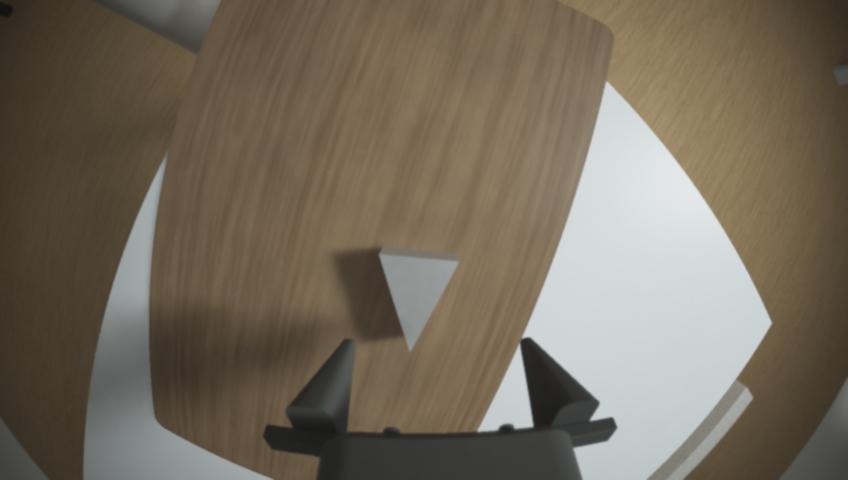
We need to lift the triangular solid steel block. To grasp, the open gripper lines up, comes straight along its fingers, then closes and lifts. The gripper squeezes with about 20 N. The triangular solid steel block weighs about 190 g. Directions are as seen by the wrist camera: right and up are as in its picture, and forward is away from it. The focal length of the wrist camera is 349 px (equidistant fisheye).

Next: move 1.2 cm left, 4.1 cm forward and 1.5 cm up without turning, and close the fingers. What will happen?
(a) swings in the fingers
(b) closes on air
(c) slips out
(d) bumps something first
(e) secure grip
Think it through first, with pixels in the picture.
Open fingertips: (346, 294) and (479, 295)
Their height above the table: 1.9 cm
Way in: clear.
The fingers overlap it by 0.4 cm from their tips.
Width at the pads: 2.6 cm
Once gripped, the pads press on it about 20° from head-on.
Weight: about 190 g
Center of mass: (416, 285)
The pads can hold that.
Answer: e
